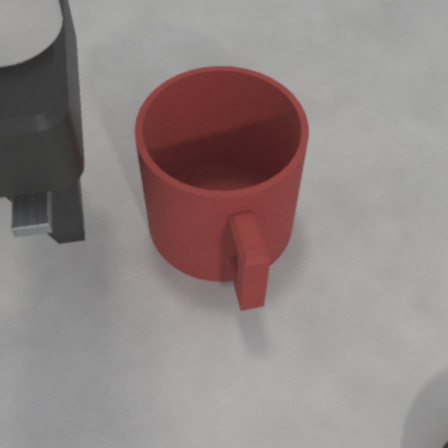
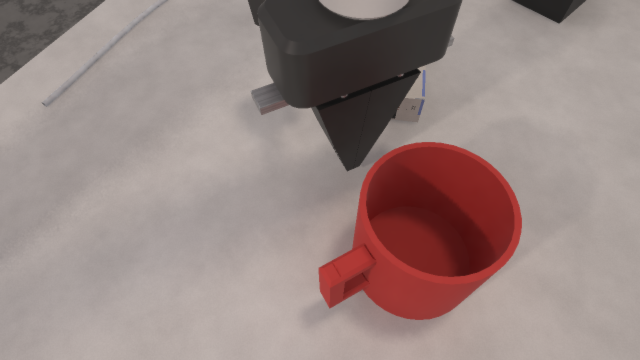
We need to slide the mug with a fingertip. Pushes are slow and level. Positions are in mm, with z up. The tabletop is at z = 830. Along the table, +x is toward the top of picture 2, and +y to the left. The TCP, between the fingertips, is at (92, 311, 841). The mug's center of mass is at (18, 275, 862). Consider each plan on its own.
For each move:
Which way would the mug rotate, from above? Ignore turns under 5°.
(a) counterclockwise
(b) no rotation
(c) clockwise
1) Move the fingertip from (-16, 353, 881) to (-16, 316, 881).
a
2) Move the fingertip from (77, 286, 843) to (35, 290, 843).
a
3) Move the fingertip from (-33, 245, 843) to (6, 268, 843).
b
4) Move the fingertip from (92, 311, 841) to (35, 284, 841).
b
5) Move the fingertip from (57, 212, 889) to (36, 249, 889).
b
